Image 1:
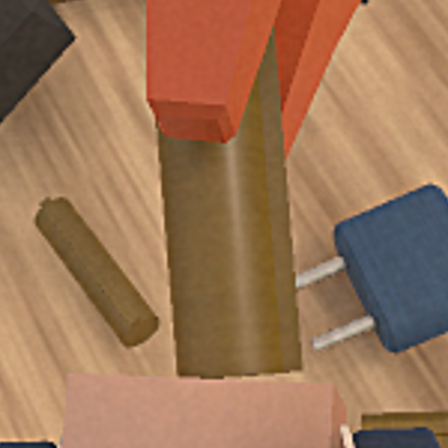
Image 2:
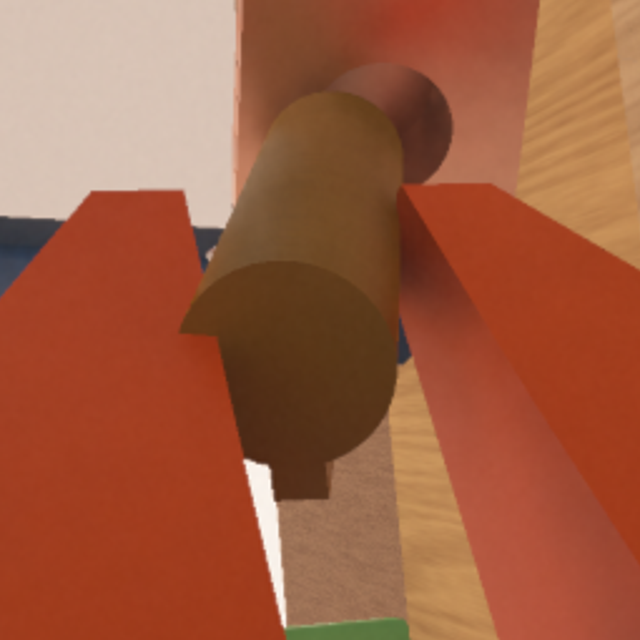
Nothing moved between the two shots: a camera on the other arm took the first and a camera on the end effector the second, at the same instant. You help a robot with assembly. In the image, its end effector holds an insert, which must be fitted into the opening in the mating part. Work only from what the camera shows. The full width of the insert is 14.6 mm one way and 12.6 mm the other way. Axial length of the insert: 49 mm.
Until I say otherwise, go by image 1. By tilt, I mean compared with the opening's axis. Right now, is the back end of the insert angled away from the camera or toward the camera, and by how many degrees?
Toward the camera, 6 degrees
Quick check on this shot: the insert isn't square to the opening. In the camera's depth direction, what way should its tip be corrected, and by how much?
Toward the camera, 6°
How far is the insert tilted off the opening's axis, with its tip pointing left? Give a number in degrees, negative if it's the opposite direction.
-8
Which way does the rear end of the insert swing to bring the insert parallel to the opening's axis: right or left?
right
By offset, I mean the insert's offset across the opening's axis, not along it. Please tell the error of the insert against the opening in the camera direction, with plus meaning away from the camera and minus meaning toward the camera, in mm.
-4.6 mm
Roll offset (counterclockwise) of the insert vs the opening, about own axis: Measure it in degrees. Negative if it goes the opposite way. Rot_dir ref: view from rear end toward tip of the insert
10
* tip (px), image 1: (231,377)
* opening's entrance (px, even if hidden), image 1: (217,391)
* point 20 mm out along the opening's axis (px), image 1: (227,230)
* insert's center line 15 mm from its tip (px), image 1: (220,249)
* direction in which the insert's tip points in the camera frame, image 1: [0.08, 1.00, 0.00]
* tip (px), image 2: (332,160)
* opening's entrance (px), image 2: (380,132)
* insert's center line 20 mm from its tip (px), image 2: (318,222)
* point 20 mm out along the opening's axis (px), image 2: (406,222)
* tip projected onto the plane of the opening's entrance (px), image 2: (331,154)
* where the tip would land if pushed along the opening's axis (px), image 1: (230,388)
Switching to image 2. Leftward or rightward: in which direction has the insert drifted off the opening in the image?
Leftward
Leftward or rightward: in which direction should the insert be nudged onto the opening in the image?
Rightward
